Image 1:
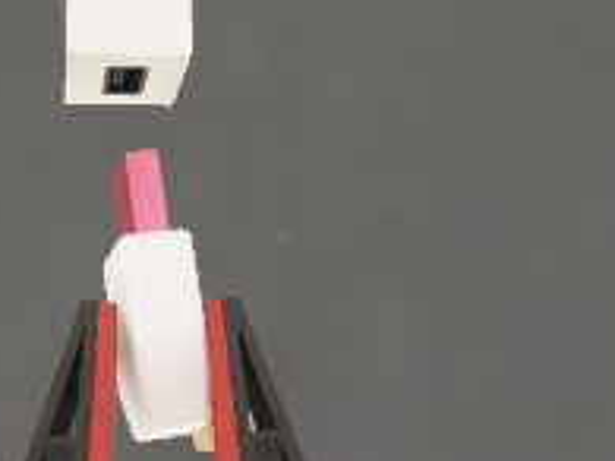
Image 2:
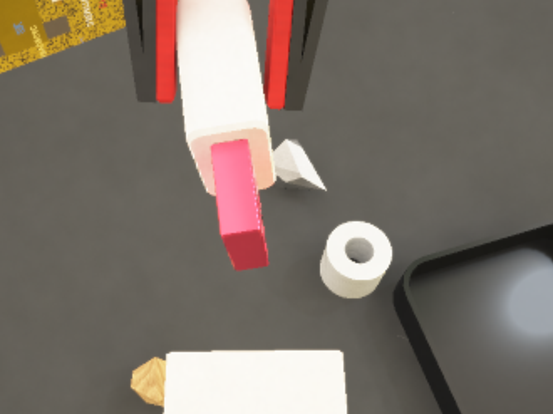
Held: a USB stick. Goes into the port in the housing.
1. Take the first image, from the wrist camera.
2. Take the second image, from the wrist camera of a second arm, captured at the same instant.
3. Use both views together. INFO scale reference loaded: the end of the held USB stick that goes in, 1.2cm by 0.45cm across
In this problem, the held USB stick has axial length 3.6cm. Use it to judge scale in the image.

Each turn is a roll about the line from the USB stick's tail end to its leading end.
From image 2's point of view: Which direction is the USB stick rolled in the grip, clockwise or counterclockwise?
Counterclockwise
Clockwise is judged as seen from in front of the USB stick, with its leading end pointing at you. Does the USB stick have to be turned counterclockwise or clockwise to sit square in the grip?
Clockwise
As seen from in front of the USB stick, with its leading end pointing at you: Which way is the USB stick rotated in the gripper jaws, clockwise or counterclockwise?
Counterclockwise
